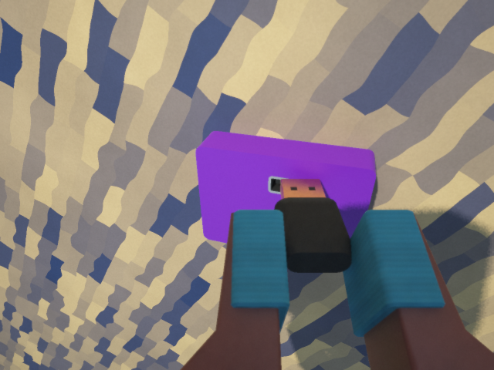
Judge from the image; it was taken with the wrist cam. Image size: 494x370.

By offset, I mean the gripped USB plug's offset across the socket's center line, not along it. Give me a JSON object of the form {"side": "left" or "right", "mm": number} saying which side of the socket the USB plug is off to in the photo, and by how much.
{"side": "right", "mm": 2.9}
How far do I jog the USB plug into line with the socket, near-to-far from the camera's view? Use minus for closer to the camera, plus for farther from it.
+4.2 mm
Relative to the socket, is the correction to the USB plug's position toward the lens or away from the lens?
Away from the lens
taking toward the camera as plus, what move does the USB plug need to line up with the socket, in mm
-4.2 mm
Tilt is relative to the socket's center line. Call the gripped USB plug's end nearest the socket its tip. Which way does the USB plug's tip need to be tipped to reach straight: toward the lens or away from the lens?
Toward the lens, by 3°.
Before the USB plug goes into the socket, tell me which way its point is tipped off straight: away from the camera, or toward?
Away
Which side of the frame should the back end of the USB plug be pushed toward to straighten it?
Left
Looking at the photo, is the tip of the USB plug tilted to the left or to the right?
To the left.
